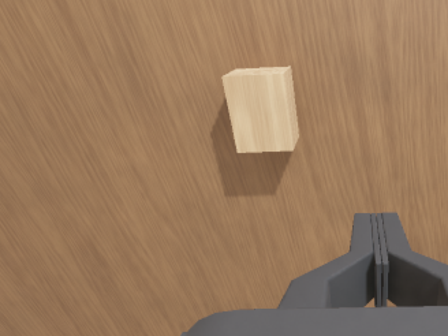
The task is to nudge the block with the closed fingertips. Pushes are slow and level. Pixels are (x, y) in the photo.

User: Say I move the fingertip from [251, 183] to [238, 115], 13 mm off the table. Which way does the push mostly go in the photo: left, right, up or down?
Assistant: up

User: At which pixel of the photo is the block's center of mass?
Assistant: [264, 109]

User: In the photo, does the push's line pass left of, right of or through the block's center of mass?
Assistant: Left of it

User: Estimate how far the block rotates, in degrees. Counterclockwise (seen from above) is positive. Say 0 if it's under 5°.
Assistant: -20
